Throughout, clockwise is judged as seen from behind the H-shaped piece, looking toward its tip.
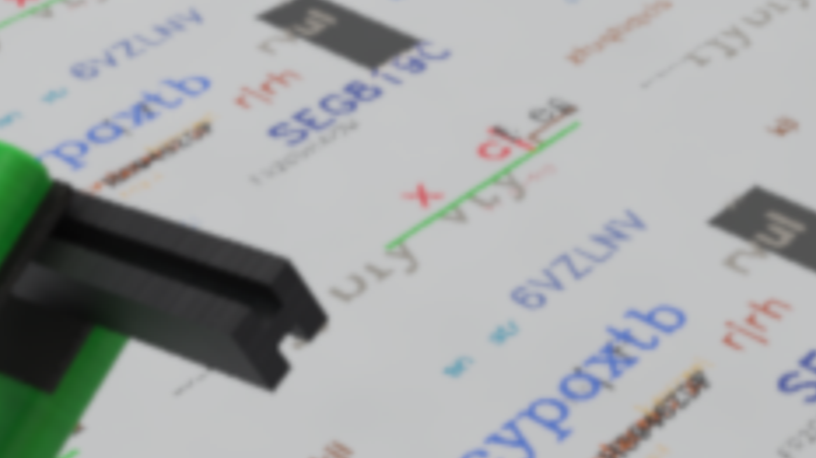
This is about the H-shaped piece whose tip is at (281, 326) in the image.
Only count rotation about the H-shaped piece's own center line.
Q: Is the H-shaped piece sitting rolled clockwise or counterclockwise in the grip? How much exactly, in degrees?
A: Counterclockwise, 10°
